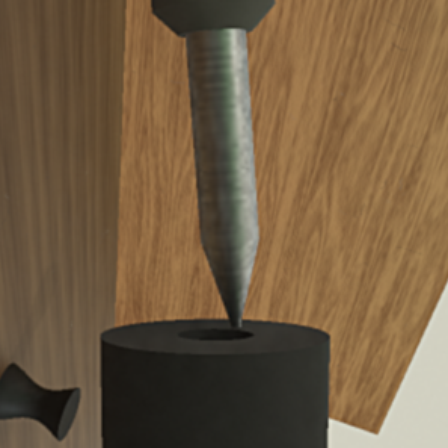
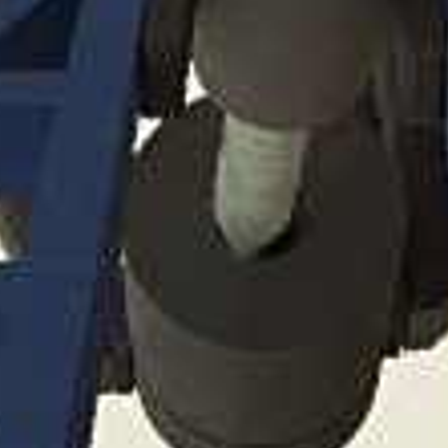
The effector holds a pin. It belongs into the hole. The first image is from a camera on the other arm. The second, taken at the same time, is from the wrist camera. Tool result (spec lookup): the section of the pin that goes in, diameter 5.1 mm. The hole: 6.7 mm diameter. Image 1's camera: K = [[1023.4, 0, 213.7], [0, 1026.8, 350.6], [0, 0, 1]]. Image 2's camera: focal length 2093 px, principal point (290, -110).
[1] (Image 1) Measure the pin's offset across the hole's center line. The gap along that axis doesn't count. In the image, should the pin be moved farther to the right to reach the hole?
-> No
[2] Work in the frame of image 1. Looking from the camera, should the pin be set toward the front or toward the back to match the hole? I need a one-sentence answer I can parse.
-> It should be set toward the front.
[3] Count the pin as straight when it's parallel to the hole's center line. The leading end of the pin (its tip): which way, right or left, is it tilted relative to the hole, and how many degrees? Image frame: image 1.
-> Right, 4°
